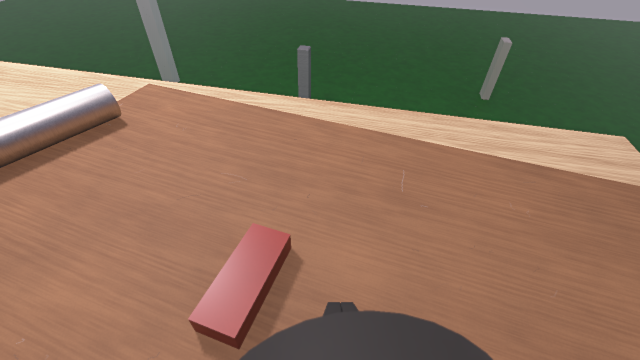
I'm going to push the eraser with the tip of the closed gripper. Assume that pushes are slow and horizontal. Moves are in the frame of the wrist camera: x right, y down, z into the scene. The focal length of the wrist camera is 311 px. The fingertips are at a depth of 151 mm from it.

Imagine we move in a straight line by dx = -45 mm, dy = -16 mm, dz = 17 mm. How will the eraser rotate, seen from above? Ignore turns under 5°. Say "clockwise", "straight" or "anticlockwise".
anticlockwise

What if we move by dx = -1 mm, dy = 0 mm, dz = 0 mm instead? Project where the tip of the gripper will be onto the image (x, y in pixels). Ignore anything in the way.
(337, 310)

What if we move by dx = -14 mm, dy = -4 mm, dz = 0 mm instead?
(310, 300)
